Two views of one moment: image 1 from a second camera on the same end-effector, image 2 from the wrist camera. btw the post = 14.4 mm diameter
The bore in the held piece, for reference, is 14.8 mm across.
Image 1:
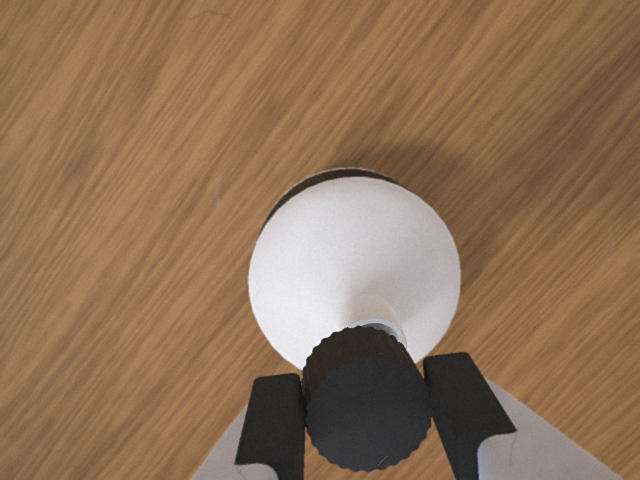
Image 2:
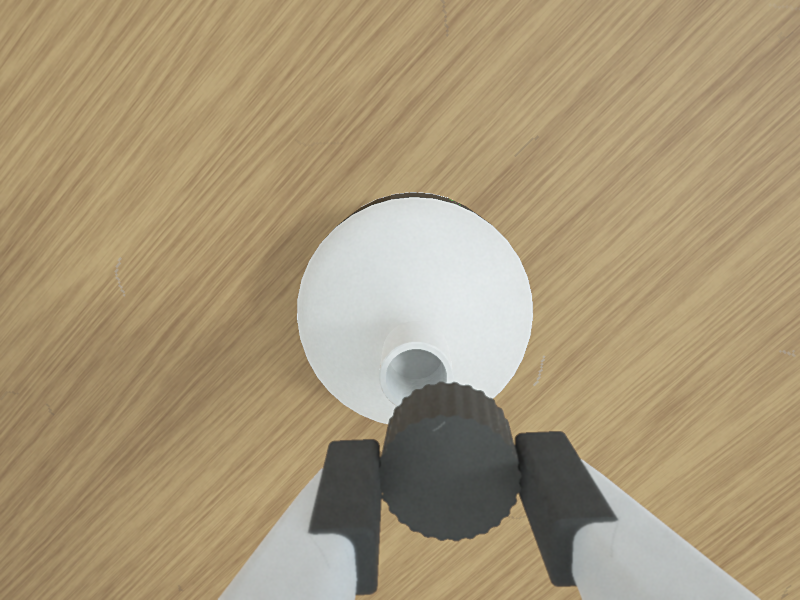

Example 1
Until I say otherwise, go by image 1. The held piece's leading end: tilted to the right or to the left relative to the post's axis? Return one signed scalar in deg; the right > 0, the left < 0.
-3.7
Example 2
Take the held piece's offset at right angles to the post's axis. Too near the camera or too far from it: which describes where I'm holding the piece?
Too near the camera.
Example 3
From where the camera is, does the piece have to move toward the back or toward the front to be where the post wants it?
back
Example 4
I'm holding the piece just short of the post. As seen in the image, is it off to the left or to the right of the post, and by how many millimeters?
To the left, 4 mm
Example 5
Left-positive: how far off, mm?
4 mm
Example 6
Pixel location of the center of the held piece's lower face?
(357, 378)
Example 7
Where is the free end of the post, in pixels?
(373, 348)
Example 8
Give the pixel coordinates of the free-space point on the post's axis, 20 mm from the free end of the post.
(389, 401)
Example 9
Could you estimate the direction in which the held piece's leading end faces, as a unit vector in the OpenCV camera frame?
[-0.09, -0.24, 0.97]
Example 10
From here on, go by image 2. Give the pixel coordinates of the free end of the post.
(416, 377)
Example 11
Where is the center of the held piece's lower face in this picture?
(448, 439)
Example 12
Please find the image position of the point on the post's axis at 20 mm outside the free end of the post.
(417, 428)
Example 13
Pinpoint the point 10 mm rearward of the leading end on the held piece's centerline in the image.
(448, 474)
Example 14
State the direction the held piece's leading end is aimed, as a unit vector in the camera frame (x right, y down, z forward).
[0.08, -0.25, 0.96]
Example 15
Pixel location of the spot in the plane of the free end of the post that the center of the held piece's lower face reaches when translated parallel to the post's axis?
(442, 394)
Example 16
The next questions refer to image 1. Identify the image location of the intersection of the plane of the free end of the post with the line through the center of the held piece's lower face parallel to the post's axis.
(349, 336)
